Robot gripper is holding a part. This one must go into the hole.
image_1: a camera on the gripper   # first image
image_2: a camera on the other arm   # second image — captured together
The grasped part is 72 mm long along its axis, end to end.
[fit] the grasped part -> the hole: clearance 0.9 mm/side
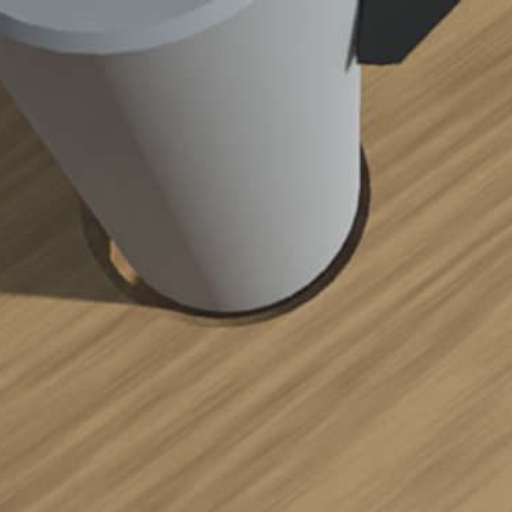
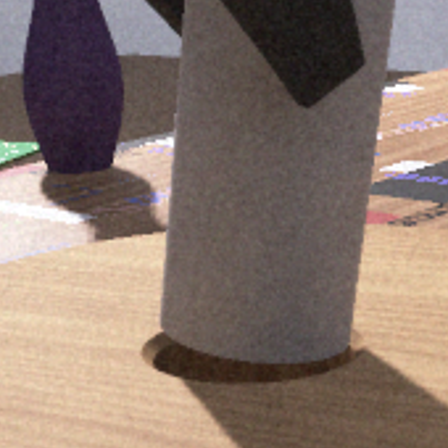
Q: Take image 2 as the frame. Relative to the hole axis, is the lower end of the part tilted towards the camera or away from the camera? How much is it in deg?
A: 1 degree away
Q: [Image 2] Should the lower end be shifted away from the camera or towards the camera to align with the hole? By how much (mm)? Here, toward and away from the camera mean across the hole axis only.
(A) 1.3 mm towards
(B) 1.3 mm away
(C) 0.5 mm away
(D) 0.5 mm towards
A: A
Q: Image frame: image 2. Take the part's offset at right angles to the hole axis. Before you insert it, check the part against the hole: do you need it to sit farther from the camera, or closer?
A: Closer
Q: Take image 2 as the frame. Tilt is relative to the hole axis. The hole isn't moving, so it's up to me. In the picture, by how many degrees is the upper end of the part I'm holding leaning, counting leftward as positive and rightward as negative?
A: -8°
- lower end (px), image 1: (230,187)
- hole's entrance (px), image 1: (223,190)
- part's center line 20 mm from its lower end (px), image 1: (211,125)
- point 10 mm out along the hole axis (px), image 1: (220,153)
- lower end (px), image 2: (254,329)
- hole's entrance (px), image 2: (253,345)
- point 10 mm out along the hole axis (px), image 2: (250,290)
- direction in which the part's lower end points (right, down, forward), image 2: [-0.10, 0.92, 0.38]
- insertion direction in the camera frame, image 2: [0.04, 0.93, 0.36]
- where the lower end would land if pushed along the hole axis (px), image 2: (255,343)
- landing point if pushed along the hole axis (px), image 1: (231,196)
